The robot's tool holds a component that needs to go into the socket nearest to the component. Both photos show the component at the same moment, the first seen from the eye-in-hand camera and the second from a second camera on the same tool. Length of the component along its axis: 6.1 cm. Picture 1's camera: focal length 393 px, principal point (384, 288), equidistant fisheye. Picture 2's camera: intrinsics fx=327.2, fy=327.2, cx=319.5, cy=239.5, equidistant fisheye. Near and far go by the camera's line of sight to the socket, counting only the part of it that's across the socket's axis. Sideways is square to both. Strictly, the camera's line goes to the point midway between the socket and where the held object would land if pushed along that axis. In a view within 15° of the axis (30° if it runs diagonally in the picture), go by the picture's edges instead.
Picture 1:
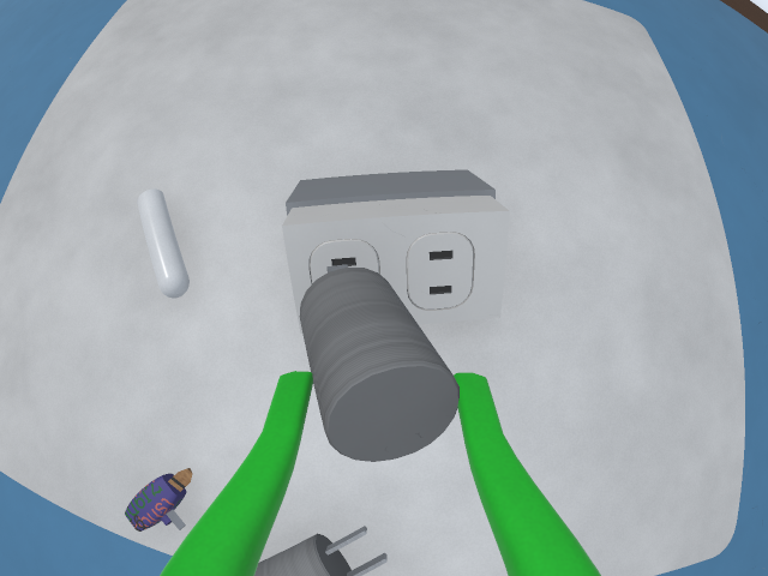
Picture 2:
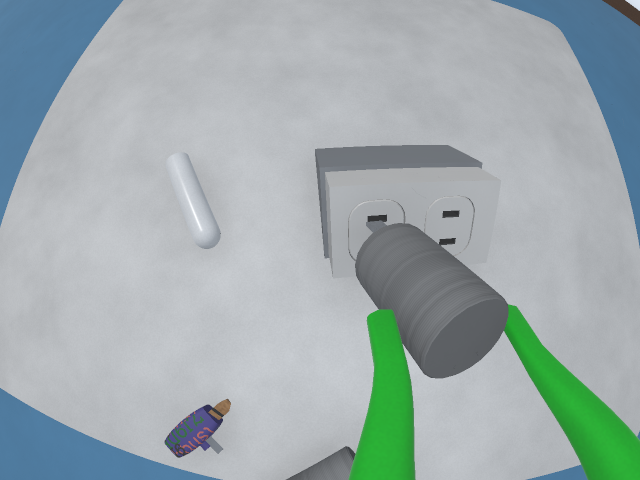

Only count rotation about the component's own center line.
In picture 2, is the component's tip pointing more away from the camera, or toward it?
Away
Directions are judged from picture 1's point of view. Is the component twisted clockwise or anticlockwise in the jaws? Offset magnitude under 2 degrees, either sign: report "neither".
neither
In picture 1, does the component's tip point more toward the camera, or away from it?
Away
